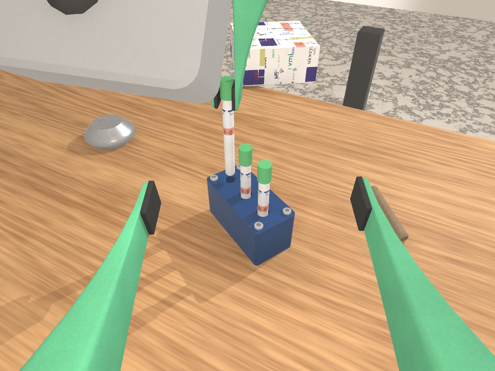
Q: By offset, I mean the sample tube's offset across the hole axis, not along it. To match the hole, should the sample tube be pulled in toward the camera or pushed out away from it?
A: Pushed out
